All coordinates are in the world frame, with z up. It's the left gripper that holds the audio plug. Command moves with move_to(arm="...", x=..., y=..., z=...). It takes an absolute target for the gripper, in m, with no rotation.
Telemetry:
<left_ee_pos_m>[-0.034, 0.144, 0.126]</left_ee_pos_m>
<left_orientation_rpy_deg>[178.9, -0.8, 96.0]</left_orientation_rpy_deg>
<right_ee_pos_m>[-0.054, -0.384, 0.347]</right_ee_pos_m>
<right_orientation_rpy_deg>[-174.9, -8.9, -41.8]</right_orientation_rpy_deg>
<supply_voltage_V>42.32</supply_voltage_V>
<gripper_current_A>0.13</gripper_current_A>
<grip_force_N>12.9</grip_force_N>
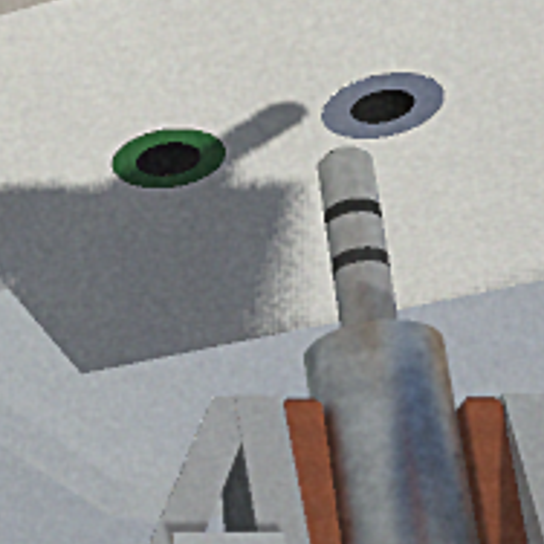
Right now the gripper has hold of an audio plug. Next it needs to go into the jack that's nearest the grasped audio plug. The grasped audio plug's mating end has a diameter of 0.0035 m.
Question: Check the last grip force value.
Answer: 12.9 N

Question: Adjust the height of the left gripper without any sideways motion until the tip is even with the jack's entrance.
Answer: move_to(arm="left", x=-0.034, y=0.144, z=0.120)
